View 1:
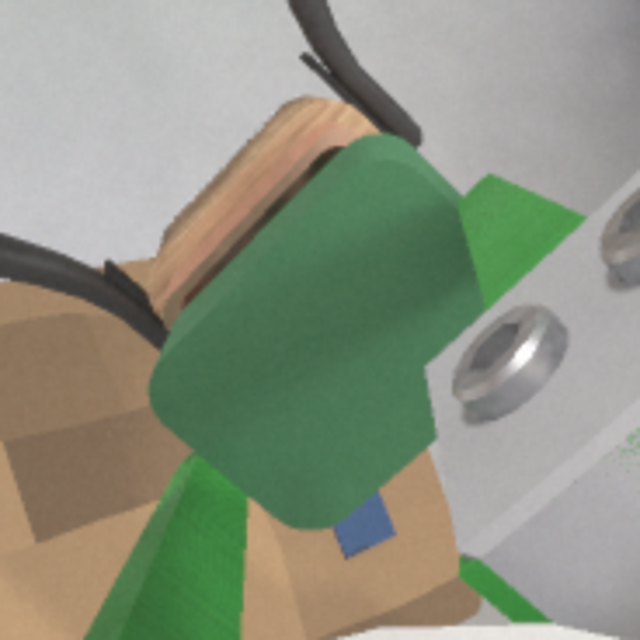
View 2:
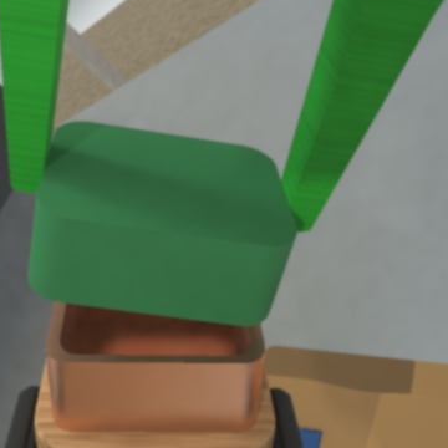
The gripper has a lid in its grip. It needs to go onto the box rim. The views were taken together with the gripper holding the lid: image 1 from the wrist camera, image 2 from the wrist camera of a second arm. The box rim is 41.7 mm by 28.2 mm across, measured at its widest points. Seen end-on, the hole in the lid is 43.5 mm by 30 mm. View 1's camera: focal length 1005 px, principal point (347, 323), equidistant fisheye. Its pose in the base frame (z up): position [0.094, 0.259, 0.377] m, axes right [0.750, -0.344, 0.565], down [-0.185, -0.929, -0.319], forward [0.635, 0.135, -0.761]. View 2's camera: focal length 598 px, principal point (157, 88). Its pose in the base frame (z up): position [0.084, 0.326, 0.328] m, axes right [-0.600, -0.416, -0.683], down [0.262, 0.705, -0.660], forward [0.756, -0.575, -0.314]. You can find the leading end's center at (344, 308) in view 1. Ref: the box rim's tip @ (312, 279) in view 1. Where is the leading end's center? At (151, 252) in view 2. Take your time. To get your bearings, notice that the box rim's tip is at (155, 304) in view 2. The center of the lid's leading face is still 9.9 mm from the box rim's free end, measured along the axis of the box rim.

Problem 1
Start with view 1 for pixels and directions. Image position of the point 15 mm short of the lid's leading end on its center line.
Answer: (344, 348)
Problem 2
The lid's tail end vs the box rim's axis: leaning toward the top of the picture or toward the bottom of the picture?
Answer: down
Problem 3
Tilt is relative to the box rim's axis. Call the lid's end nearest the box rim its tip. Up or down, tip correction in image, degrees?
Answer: Down 6.6°
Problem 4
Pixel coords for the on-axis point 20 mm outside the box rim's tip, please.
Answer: (326, 309)
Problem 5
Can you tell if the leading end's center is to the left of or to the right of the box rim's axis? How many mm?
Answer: right, 4 mm
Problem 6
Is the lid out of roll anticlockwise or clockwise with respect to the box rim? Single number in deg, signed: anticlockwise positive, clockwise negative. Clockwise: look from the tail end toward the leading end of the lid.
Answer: +0.3
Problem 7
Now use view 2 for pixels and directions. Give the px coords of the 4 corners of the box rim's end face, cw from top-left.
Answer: (63, 257), (248, 258), (268, 363), (41, 362)
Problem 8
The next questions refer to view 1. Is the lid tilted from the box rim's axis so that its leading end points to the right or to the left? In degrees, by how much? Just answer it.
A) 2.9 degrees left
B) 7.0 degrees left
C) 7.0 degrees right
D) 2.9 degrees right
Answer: C
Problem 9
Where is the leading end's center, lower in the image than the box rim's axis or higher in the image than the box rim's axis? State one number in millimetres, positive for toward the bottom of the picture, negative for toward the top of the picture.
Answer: +2
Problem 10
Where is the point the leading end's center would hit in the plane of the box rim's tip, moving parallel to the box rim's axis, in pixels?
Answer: (337, 294)
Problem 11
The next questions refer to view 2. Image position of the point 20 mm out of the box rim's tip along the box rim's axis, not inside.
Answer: (156, 226)
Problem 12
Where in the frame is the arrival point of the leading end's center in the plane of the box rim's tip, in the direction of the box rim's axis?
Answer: (151, 289)
